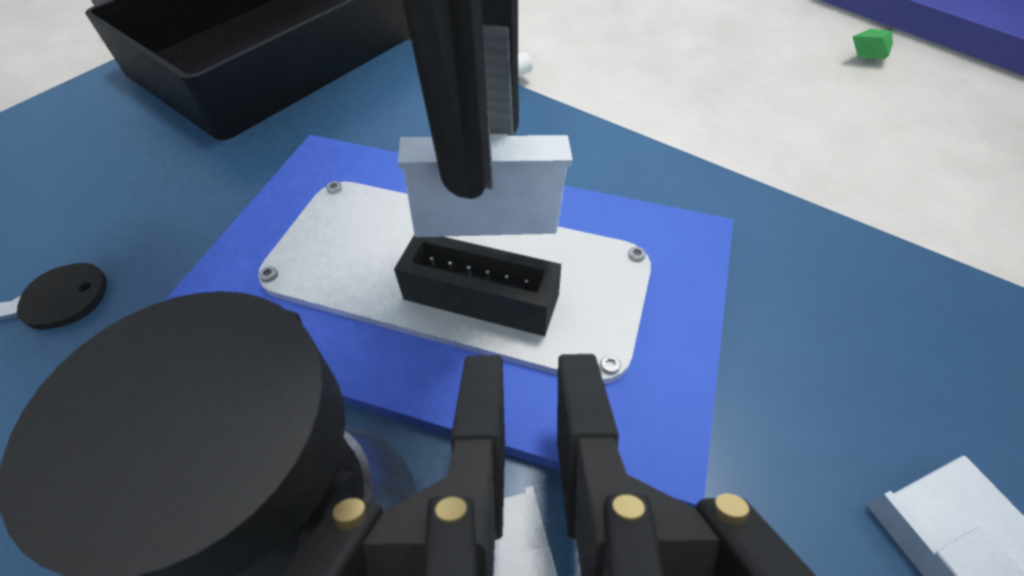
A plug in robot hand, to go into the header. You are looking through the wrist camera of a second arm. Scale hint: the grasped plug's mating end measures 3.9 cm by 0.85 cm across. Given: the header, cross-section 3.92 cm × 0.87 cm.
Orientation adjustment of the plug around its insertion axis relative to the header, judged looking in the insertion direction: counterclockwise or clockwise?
clockwise
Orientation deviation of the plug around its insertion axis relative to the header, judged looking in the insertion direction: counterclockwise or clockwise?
counterclockwise
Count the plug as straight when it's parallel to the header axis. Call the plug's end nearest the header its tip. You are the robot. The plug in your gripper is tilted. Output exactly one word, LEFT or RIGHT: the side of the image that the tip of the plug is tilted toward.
LEFT
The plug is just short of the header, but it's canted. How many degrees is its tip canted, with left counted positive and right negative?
+3°
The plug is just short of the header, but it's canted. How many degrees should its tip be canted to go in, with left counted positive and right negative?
-3°
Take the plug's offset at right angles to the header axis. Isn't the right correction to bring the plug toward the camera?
Yes
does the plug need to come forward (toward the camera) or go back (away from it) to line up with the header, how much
forward, 2.9 mm
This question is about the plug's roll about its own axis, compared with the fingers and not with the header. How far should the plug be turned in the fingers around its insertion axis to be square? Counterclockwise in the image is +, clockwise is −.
-22°
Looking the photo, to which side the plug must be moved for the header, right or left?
Left
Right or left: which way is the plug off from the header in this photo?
It's off to the right.
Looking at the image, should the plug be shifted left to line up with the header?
Yes
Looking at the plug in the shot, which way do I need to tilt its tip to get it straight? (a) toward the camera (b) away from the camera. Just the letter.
a
